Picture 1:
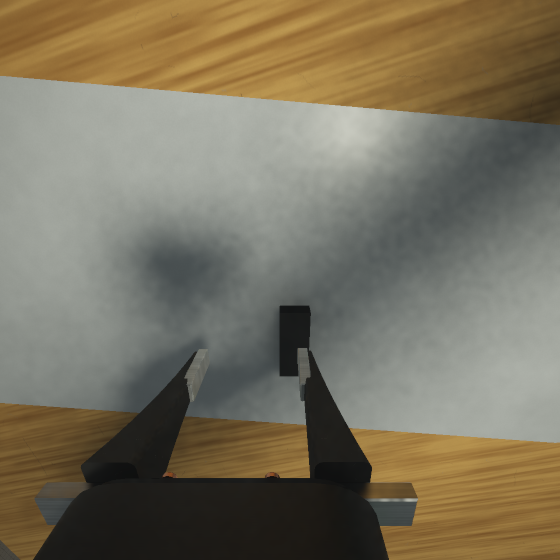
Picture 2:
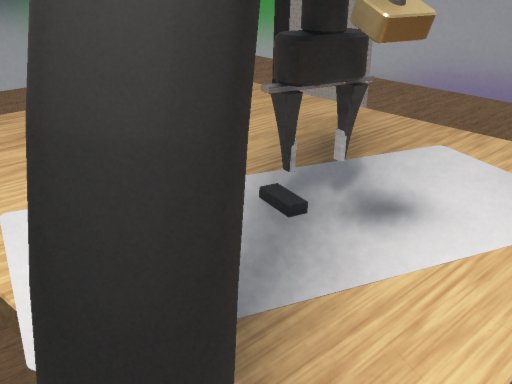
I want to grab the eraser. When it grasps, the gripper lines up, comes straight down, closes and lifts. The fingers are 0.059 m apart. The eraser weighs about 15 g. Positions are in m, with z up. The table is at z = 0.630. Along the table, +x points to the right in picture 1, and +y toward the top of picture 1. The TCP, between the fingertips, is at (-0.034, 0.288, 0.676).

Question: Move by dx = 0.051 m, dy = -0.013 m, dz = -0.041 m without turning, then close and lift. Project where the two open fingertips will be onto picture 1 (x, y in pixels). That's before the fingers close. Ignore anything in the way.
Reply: (284, 338) and (356, 338)

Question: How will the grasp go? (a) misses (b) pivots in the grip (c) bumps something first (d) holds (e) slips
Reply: c
